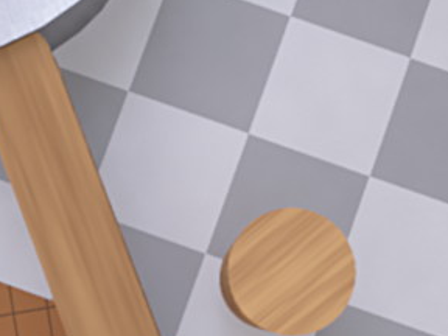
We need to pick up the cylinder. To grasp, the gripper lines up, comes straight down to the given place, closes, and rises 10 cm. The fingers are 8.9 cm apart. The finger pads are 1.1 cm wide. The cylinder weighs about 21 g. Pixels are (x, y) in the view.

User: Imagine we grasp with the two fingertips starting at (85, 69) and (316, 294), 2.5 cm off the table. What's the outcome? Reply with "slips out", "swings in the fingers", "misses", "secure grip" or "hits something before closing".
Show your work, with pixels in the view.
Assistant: Way in: a finger hits the cylinder at (350, 281).
Answer: hits something before closing
